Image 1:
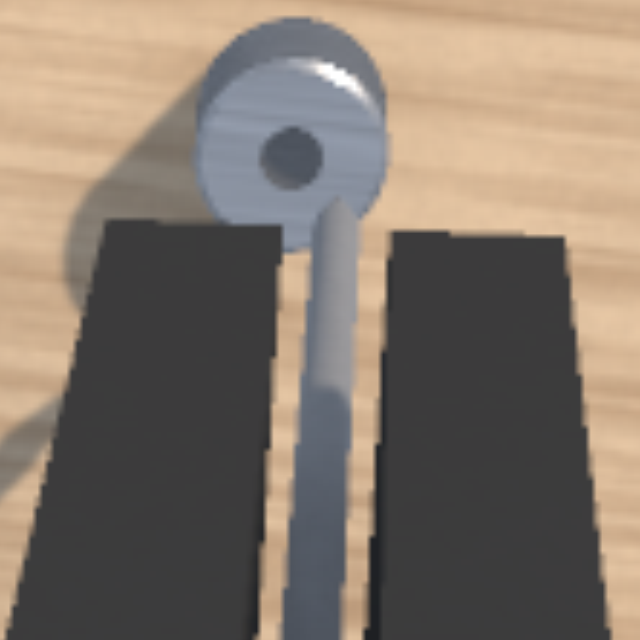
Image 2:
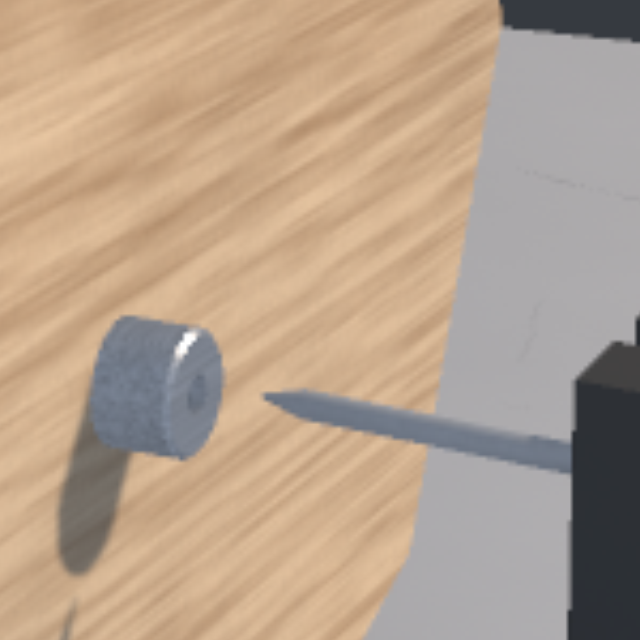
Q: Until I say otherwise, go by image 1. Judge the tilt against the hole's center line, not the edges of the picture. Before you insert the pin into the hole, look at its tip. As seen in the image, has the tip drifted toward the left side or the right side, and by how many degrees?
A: The right side, 2.3 degrees
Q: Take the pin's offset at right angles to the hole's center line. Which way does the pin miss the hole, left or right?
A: right
